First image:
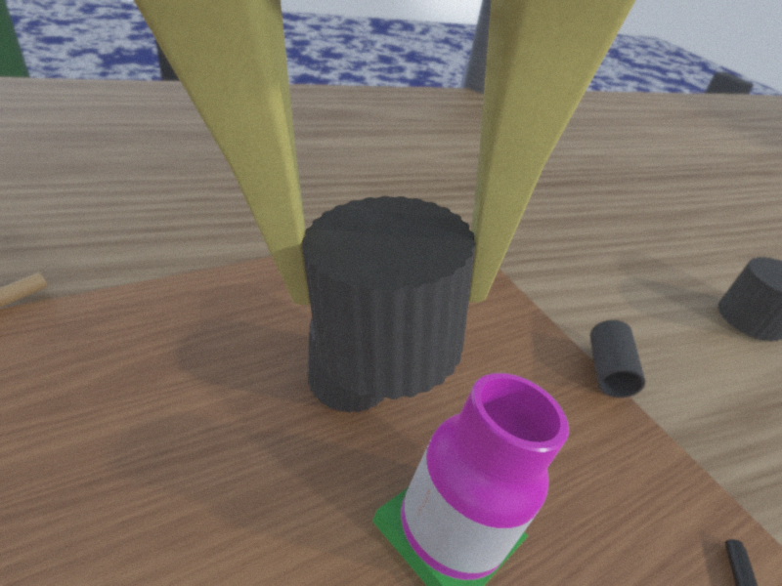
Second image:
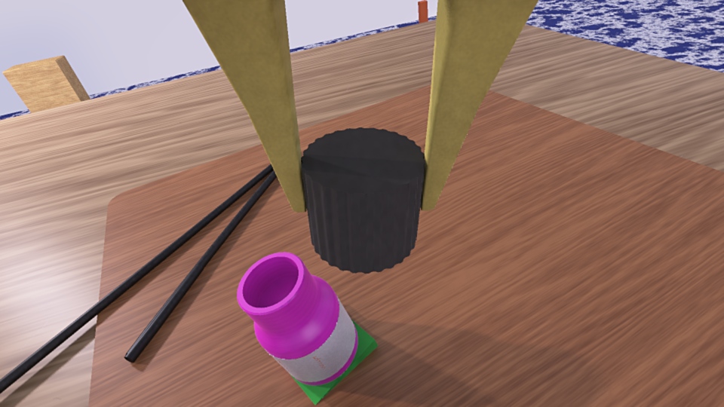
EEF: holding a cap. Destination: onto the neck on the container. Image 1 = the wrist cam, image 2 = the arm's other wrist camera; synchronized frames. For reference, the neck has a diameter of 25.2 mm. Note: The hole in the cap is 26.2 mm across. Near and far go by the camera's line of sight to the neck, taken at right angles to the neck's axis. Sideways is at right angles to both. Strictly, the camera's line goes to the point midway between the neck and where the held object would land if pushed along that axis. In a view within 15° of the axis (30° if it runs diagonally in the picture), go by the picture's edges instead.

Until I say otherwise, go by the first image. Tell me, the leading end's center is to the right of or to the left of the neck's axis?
left

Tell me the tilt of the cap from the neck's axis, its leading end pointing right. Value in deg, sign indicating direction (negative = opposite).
12

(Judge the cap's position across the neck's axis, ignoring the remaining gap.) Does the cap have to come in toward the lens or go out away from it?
out

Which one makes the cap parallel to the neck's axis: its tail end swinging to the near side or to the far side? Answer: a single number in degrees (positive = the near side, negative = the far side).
-11

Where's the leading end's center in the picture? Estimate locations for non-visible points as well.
(389, 342)

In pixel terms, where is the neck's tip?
(520, 408)

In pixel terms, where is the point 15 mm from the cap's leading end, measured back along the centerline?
(389, 288)

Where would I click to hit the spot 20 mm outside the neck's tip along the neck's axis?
(555, 347)

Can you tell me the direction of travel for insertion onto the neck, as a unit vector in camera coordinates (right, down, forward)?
[-0.26, 0.80, 0.54]

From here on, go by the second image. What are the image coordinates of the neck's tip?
(270, 280)

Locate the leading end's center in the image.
(363, 233)

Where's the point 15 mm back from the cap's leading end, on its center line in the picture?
(363, 194)

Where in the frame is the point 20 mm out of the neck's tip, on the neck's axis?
(242, 244)

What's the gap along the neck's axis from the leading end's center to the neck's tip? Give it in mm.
13.4 mm

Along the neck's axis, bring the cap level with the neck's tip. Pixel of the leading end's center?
(374, 259)

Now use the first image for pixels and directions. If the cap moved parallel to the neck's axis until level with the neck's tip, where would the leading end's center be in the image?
(375, 385)
